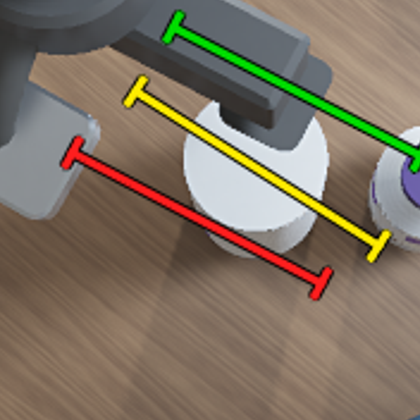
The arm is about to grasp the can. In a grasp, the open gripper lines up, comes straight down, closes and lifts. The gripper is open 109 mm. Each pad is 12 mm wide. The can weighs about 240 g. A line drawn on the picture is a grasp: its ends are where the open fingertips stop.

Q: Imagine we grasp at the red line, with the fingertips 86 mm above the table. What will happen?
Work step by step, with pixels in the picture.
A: Open fingertips: [72, 152] and [321, 283]
Way in: clear.
The fingers overlap it by 48 mm from their tips.
They only catch its edge, so the first finger pushes it aside.
Answer: A finger catches its edge, and pushes it aside.
